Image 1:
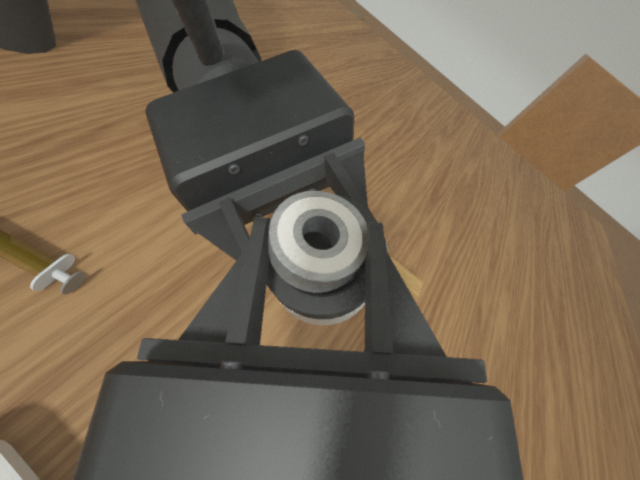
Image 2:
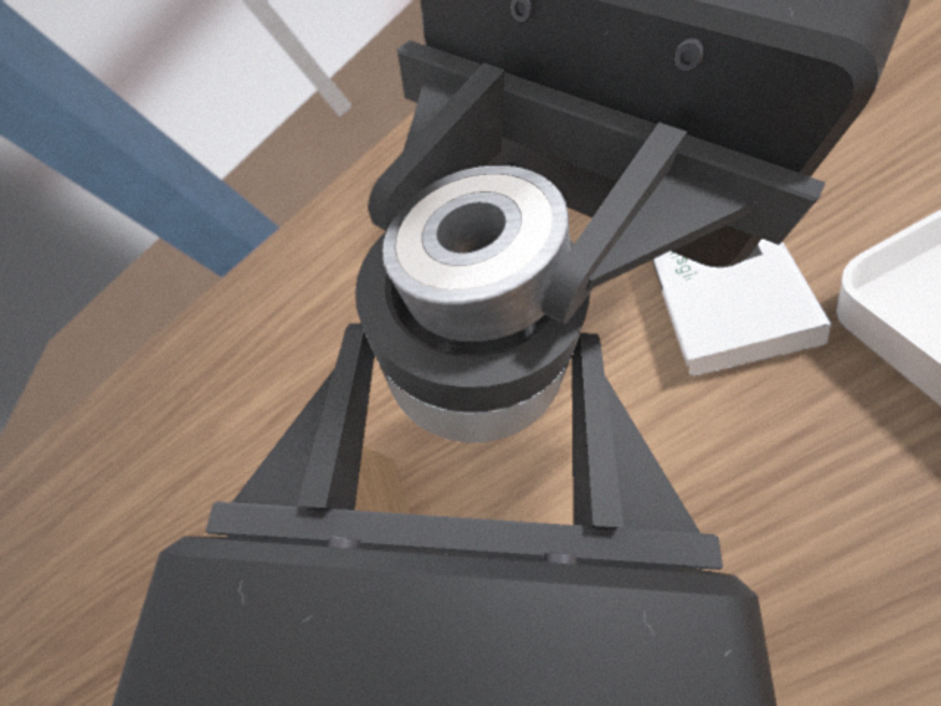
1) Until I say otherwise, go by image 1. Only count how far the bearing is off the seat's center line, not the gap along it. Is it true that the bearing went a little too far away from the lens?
No

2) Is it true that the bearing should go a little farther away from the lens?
Yes

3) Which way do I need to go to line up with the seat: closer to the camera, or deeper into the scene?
Deeper into the scene.

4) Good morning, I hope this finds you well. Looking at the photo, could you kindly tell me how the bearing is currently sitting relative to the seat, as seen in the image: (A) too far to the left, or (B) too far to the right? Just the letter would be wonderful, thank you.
A

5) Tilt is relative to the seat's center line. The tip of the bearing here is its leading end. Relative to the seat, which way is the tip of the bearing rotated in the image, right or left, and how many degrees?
Left, 12 degrees

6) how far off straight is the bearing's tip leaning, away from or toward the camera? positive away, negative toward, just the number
-3°

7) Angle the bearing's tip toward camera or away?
away

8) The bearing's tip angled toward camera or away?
toward
